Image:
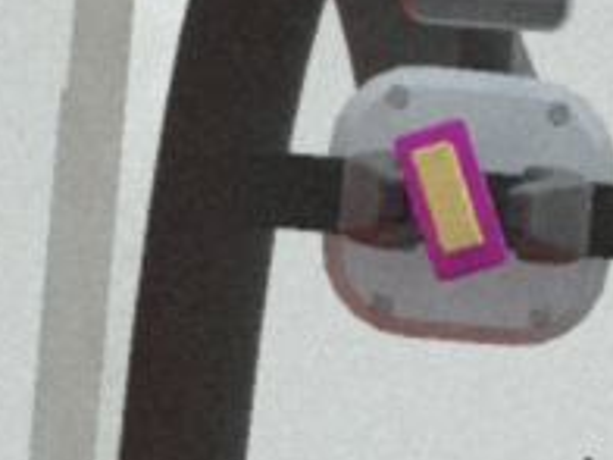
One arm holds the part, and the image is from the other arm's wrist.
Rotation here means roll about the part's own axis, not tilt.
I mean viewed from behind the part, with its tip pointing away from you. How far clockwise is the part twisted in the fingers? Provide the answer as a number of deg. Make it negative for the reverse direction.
22.6
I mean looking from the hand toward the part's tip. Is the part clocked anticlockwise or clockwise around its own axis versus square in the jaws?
Clockwise
